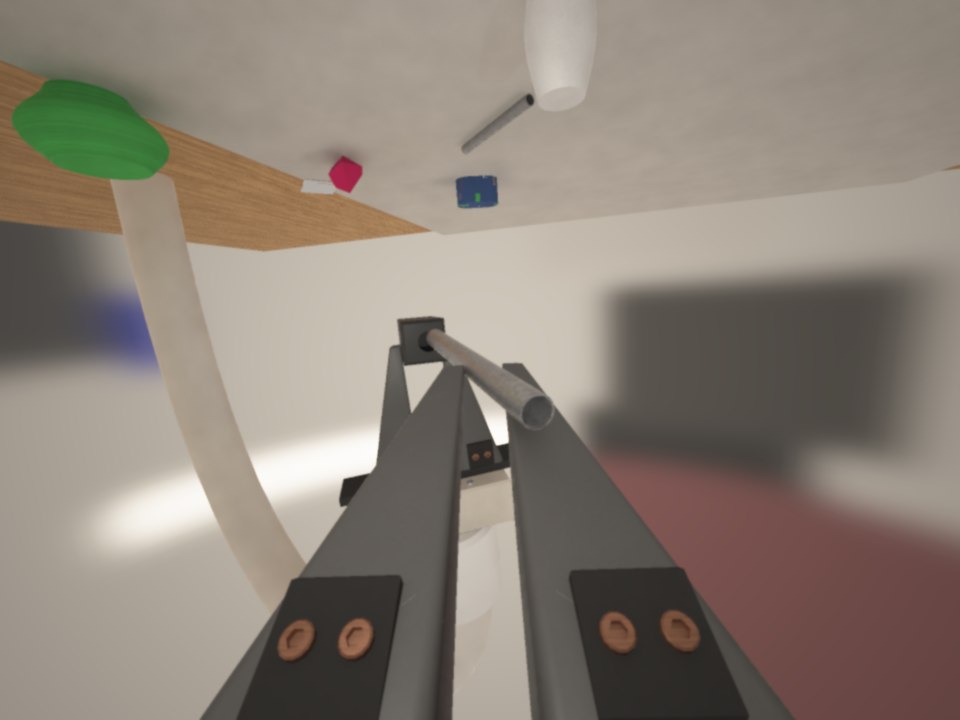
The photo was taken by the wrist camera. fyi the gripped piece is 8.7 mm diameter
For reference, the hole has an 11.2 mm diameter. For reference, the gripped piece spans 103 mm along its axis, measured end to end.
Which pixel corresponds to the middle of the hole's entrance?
(428, 341)
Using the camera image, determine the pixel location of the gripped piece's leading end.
(435, 338)
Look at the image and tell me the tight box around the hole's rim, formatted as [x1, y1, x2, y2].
[417, 331, 438, 351]
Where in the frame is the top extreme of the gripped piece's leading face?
(435, 329)
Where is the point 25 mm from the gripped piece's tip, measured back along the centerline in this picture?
(448, 347)
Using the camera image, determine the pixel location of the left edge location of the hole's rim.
(417, 341)
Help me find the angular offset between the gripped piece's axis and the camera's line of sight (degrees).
16
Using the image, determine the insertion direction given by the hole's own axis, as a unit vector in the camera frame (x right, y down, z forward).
[-0.24, -0.13, 0.96]
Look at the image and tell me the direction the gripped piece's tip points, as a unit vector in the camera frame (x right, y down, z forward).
[-0.34, -0.22, 0.92]
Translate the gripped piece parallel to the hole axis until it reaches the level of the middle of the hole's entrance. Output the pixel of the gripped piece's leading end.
(431, 335)
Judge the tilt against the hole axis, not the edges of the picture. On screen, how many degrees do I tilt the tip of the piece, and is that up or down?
5°, down
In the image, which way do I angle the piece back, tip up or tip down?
Tip down
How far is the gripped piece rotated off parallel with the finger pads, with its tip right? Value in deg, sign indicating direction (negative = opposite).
-20
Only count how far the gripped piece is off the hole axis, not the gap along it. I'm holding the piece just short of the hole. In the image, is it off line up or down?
up
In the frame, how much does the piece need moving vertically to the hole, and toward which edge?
3.4 mm, toward the bottom edge
